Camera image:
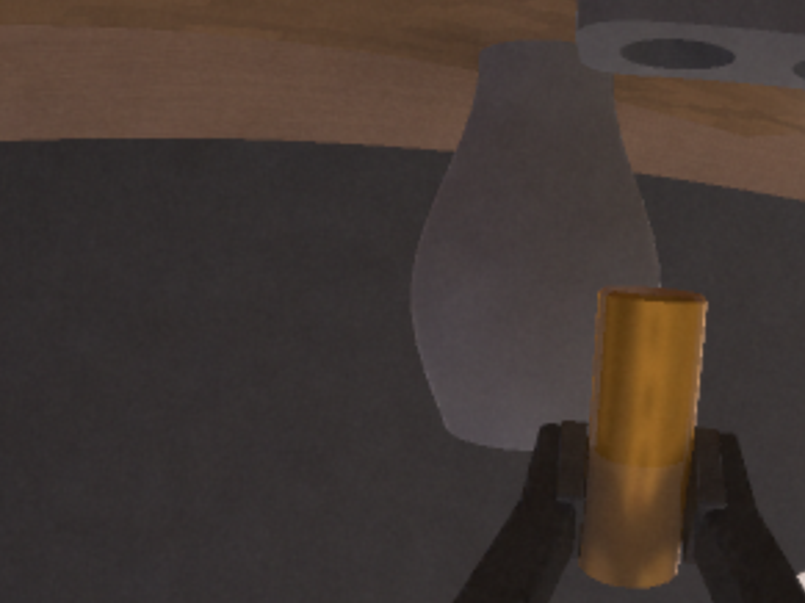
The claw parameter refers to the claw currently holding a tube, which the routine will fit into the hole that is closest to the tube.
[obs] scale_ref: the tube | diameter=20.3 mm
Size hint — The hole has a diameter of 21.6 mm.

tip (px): x=652, y=290
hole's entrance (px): x=677, y=55
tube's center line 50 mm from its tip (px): x=631, y=540
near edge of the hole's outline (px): x=678, y=39
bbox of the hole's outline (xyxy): [619, 38, 735, 69]
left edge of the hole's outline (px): x=619, y=53
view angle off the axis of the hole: 74 degrees
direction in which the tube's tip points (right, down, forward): [0.05, -0.97, -0.22]
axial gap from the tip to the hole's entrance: 45 mm
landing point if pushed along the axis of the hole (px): x=663, y=55
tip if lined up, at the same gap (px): x=667, y=292
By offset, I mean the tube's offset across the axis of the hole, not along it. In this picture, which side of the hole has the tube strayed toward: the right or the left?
It has strayed toward the left.
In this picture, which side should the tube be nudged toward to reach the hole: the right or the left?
It should be nudged toward the right.
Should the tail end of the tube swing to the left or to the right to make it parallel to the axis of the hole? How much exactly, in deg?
right, 1 degree
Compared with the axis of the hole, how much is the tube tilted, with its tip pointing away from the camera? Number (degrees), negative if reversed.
-1
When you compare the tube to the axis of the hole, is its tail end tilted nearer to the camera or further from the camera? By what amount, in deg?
further, 1 degree
